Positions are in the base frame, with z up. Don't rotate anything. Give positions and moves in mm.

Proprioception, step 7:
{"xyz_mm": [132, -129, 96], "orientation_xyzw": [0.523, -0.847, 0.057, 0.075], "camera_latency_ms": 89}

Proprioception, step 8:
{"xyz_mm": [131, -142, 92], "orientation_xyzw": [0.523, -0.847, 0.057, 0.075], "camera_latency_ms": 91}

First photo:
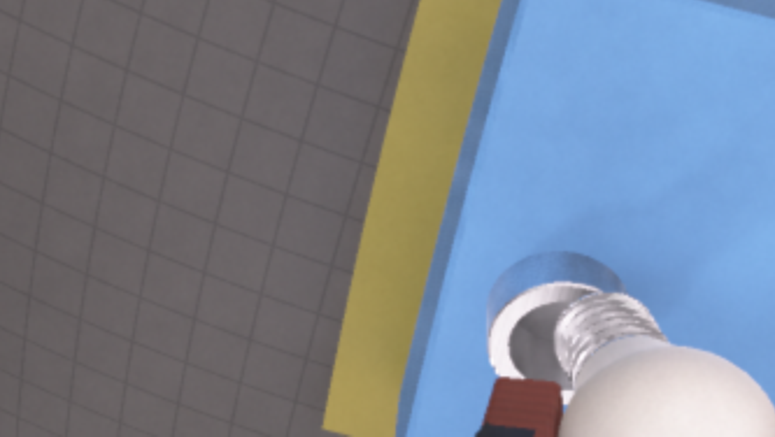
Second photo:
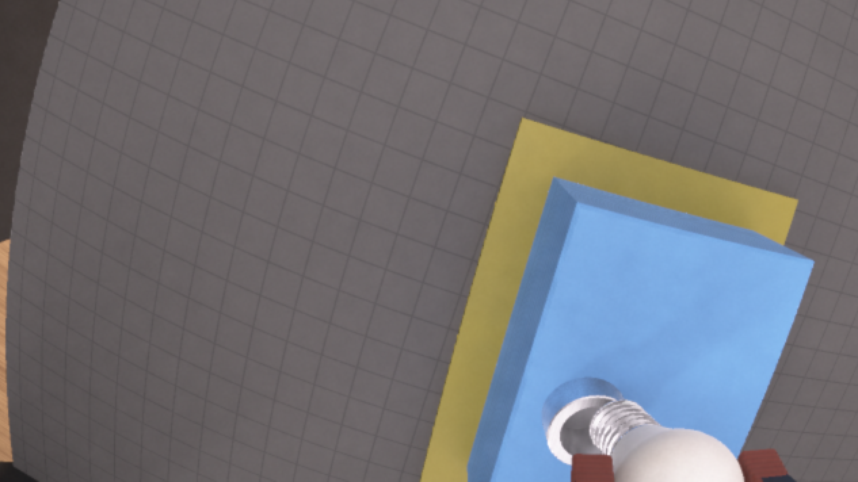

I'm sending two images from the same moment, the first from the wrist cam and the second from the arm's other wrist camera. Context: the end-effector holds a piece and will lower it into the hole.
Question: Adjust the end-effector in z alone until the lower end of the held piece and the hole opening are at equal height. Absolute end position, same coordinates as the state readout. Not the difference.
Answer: [131, -142, 90]
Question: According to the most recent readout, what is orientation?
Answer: [0.523, -0.847, 0.057, 0.075]
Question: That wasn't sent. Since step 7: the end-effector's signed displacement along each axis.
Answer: [-1, -13, -4]
